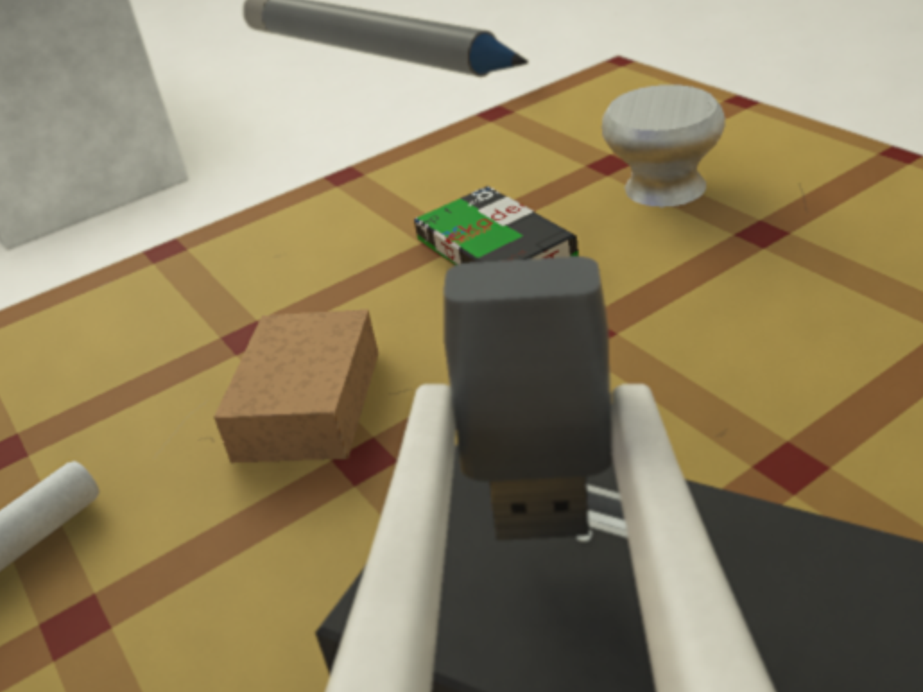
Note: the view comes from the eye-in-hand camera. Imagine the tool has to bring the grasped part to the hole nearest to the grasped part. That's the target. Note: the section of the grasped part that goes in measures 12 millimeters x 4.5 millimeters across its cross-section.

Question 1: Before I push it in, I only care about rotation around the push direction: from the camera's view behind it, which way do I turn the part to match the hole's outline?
Clockwise
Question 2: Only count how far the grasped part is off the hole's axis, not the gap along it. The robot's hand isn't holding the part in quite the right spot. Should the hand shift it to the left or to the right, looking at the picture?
It should shift it to the right.
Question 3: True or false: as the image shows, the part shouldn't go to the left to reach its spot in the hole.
True
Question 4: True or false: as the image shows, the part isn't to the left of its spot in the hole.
False
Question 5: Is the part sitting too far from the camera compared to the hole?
No
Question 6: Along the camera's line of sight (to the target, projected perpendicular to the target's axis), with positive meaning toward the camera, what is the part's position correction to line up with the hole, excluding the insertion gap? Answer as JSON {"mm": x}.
{"mm": -8}
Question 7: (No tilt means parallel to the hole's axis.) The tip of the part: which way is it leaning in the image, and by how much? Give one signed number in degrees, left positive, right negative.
3°
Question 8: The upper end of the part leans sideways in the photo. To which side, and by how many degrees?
Right, 3°
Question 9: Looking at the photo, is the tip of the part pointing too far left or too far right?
It's pointing too far left.
